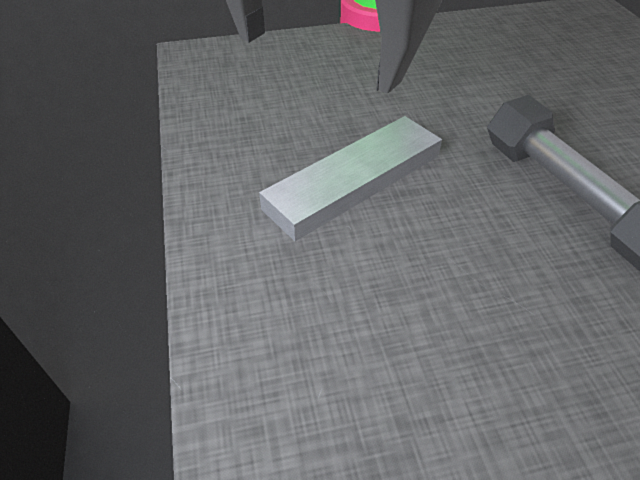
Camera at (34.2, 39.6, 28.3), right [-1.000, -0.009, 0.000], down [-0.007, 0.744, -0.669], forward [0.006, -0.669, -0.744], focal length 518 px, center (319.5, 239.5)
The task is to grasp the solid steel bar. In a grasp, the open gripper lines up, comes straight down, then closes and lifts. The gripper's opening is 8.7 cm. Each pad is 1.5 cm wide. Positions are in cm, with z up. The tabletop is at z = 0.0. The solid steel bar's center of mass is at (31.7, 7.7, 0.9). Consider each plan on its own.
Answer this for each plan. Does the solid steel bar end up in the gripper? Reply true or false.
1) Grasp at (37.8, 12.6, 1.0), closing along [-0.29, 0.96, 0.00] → false
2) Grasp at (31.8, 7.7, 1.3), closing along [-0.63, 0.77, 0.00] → true
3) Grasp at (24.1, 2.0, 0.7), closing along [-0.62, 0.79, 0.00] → false
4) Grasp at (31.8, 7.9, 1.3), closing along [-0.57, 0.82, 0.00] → true
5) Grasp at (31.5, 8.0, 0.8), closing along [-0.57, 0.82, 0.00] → true
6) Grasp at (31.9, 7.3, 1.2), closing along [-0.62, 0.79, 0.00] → true
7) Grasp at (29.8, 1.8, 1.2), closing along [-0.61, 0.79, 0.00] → false
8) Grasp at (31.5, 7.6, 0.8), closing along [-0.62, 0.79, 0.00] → true
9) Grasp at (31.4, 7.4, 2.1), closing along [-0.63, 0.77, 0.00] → false
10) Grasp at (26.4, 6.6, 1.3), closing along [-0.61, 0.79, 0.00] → false
